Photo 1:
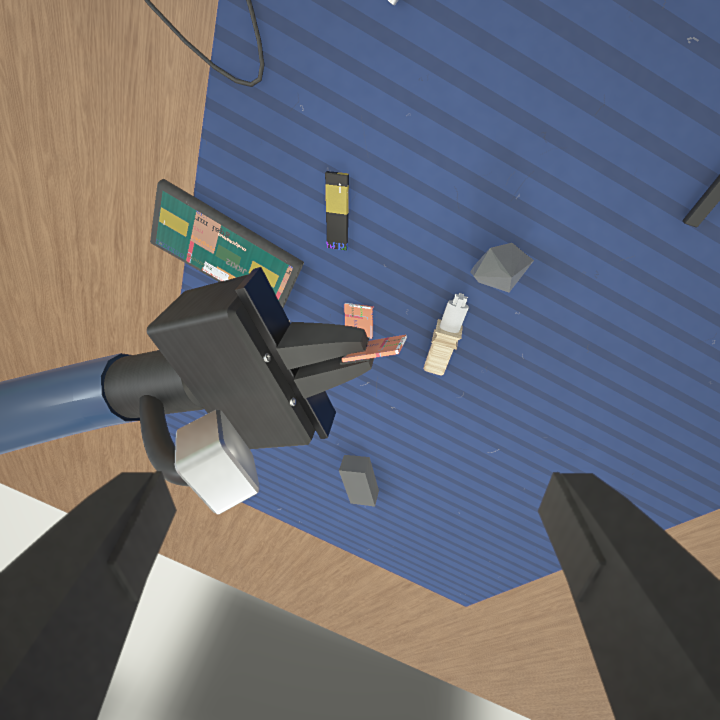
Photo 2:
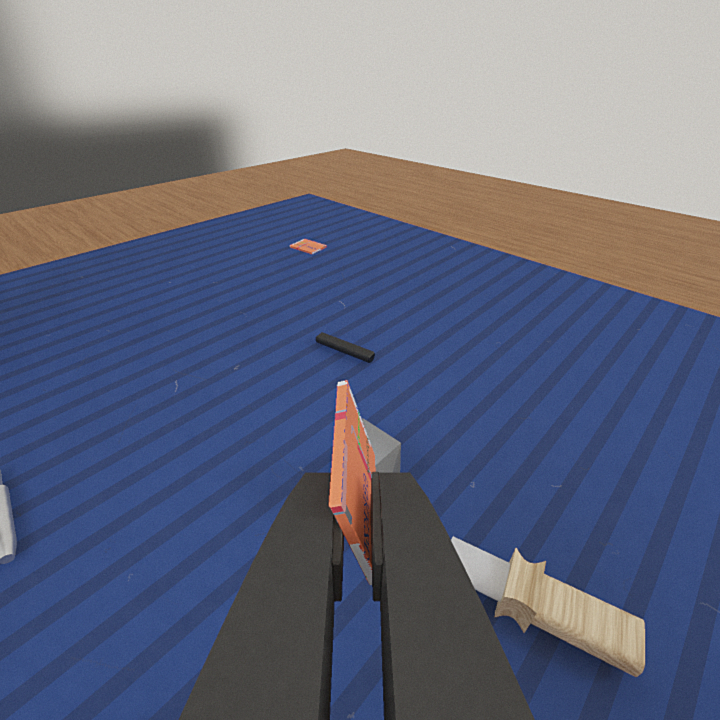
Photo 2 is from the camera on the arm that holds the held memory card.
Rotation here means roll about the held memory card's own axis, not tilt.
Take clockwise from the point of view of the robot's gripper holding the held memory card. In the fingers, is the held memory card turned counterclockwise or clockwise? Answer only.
Counterclockwise
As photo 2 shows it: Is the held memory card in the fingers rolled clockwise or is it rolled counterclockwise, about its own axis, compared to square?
Counterclockwise
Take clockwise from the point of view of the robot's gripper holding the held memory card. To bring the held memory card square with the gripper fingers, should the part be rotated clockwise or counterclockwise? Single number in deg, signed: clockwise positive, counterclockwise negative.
16
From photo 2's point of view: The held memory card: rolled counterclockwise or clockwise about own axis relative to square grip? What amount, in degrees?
Counterclockwise, 16°
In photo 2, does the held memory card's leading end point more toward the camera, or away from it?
Away
